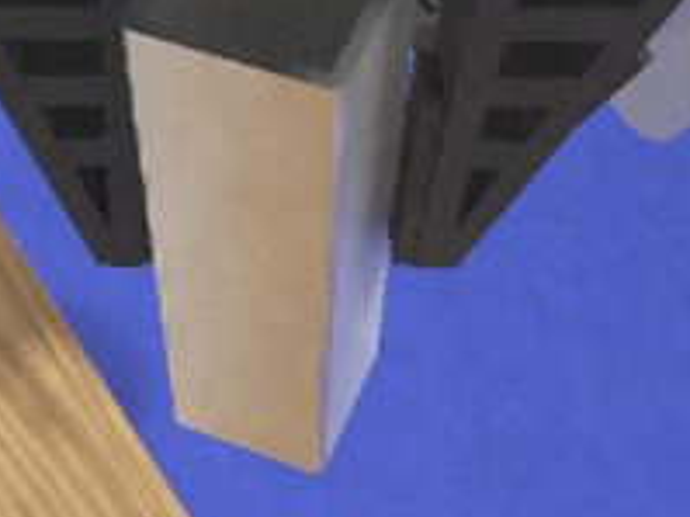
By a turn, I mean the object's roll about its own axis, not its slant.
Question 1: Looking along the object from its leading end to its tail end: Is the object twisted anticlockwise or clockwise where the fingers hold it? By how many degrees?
Anticlockwise, 24°

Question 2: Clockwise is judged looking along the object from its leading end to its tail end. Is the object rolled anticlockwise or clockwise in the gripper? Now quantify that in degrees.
Anticlockwise, 24°

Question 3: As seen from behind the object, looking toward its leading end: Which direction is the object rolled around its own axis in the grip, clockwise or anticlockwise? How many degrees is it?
Clockwise, 24°

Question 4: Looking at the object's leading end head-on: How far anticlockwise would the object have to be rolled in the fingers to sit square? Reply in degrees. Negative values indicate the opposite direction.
-24
